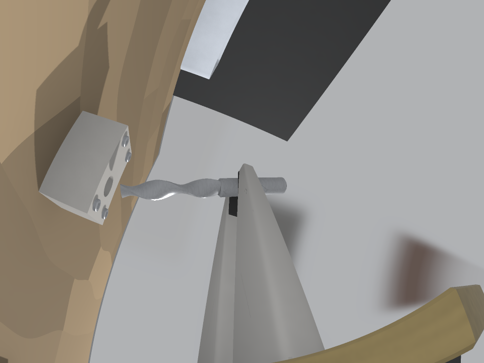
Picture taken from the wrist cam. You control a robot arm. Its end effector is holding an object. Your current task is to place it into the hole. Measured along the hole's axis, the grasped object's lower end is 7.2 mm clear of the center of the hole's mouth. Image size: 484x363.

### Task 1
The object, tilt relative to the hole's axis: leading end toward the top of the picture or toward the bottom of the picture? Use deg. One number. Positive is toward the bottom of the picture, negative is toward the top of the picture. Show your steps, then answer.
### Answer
Leading end at (121, 191)
50 mm back along its center line: (220, 187)
If it were straight, that would be at (218, 223)
The difference has a component of 35.2 px toward the top of the picture
At about 1.98 px/mm, that's 35.2 / 1.98 = 17.8 mm
Its tail end leans asin(17.8 / 50) = 21° that way, so its leading end points toward the bottom of the picture
Final answer: +21
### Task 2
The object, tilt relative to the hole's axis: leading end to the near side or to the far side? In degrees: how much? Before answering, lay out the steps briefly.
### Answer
If it were straight, the object would be seen about 76° from end-on
It's seen about 82° from end-on
Its tail end leans 82 - 76 = 6° to the far side, so its leading end points to the near side
Final answer: 6 degrees to the near side
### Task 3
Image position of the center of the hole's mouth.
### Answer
(108, 186)
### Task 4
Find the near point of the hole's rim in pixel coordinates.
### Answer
(105, 184)
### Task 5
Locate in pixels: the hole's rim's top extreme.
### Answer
(112, 175)
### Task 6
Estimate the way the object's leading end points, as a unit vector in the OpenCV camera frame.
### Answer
[-0.91, 0.03, -0.41]
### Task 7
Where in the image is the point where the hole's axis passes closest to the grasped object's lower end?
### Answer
(121, 191)
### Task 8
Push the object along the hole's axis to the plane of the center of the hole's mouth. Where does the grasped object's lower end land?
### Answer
(108, 186)
